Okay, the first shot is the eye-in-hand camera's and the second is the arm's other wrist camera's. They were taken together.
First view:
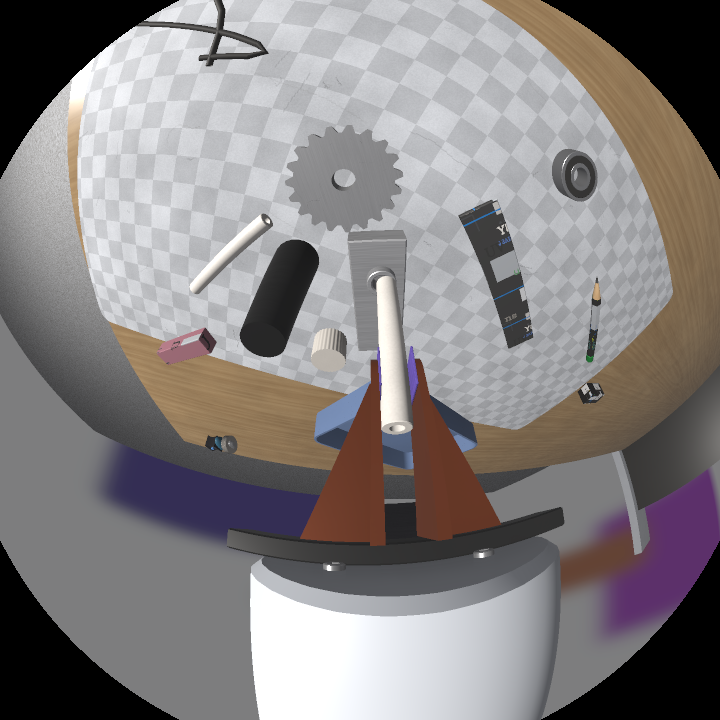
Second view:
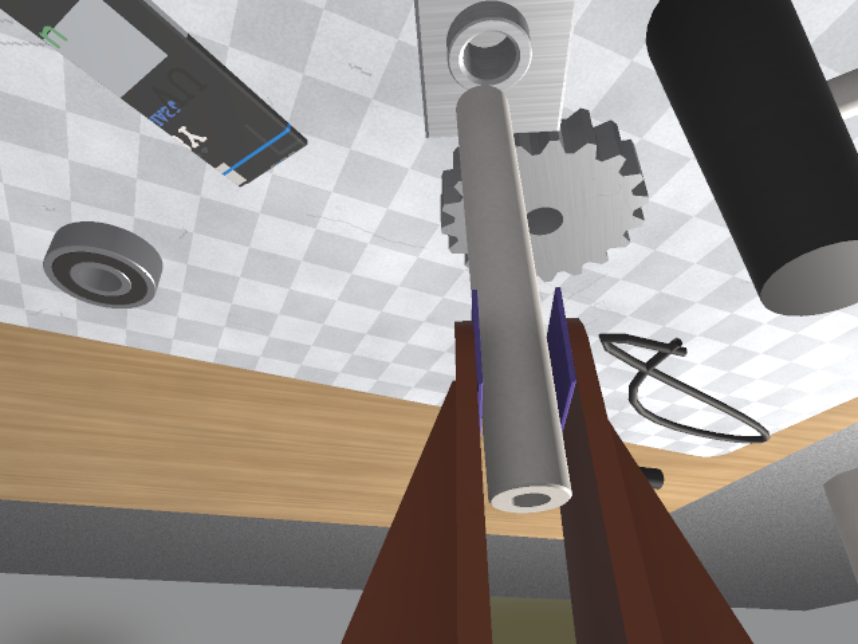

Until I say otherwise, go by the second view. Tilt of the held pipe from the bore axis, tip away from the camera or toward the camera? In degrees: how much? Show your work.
If it were straight, the held pipe would be seen about 38° from end-on
It's seen about 36° from end-on
Its back end leans 38 - 36 = 2° toward the camera, so its tip points away from the camera
=> away, 2°

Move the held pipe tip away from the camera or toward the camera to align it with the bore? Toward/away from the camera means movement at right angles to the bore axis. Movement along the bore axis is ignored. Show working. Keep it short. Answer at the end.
The second view: tip at (482,108), bore at (489,58)
The first view: tip at (386,284), bore at (381,284)
Let g be the gap along the axis, d the offset away from the second view's camera, and s the offset to the right in the second view
s ≈ -2.3 mm
In the second view it looks 8.7 mm out along the axis: 0.56 g + 0.83 d + 0.01 s = 8.7
In the first view it looks 0.4 mm out along the axis: 0.52 g - 0.85 d - 0.01 s = 0.4
Solving: g = 8.5 mm, d = 4.8 mm
=> toward

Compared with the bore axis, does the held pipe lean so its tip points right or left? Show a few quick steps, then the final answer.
Tip at (482,108)
50 mm back along its center line: (507,316)
If it were straight, that would be at (498,322)
The difference has a component of 9.2 px right
At about 6.72 px/mm, that's 9.2 / 6.72 = 1.4 mm
Its back end leans asin(1.4 / 50) = 2° that way, so its tip points left
=> left
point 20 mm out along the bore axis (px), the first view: (384,305)
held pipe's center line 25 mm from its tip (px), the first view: (389,315)
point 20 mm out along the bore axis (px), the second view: (496,126)
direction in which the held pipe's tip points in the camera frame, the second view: [-0.03, -0.82, 0.58]
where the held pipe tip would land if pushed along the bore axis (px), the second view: (479,81)
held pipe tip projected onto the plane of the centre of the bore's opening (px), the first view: (385,276)

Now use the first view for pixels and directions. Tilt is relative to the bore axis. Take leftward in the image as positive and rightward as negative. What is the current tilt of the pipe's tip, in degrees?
-2°
